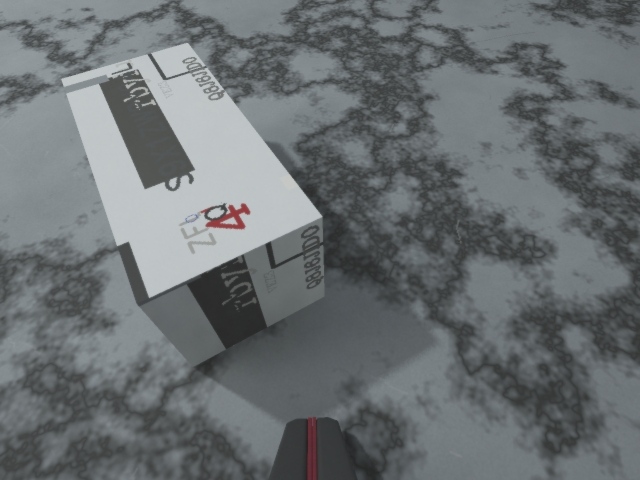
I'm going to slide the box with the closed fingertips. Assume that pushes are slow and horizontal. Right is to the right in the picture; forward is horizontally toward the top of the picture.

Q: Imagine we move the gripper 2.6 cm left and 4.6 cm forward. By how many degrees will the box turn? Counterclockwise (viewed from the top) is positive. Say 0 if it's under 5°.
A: 0
